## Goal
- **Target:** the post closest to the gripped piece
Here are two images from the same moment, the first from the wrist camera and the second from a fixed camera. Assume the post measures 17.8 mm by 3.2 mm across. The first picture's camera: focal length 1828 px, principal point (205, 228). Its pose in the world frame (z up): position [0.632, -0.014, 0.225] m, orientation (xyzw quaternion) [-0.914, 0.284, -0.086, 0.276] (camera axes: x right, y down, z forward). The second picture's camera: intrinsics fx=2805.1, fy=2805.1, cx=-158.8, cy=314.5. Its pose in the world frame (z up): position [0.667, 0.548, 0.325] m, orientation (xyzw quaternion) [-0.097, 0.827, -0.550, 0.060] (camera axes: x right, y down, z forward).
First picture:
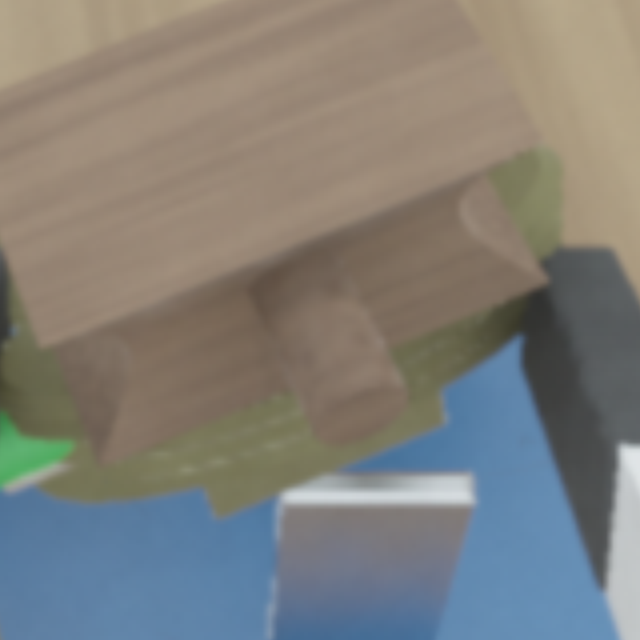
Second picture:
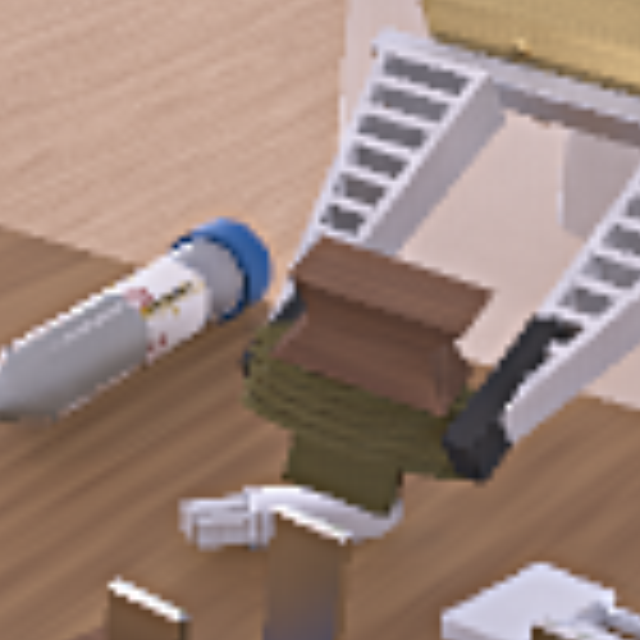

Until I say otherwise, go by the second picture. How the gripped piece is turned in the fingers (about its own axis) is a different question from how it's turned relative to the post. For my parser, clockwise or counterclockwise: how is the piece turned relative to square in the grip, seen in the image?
counterclockwise

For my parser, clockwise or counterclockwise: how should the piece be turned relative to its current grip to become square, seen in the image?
clockwise

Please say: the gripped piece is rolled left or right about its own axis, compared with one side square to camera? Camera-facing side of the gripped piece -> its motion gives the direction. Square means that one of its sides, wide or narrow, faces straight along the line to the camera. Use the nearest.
Left

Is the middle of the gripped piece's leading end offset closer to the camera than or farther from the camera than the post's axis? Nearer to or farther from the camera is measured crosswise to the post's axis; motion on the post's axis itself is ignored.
Closer

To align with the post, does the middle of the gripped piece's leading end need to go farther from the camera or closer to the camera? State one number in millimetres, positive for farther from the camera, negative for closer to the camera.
3.8

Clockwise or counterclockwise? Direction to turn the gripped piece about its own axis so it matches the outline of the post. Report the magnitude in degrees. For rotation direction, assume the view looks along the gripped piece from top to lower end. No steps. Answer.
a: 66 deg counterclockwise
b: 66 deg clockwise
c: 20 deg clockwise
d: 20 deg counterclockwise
c

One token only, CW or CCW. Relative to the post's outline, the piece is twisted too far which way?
CCW

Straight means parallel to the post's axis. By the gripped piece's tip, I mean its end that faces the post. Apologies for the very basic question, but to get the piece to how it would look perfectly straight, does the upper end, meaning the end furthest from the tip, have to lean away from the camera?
Yes

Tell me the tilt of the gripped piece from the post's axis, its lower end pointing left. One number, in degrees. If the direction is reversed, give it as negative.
8
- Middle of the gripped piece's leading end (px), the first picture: (317, 439)
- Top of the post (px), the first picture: (378, 483)
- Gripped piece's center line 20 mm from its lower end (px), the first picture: (288, 327)
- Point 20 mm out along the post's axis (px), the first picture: (397, 378)
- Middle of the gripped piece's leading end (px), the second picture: (339, 492)
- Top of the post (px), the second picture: (312, 519)
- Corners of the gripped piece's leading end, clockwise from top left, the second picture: (293, 465), (397, 503), (386, 519), (281, 481)
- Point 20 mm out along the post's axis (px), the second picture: (319, 428)
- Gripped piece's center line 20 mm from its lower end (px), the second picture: (360, 406)
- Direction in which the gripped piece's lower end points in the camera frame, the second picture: [-0.12, 0.86, 0.49]
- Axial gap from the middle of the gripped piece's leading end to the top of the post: 8.4 mm
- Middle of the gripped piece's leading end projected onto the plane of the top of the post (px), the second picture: (336, 530)
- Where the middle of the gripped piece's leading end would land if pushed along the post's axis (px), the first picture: (312, 481)

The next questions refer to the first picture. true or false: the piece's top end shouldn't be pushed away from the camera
false

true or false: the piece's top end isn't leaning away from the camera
true

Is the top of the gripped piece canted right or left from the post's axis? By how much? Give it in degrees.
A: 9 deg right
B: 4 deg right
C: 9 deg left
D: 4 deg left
C

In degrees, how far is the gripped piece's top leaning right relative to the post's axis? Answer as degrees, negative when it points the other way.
-9
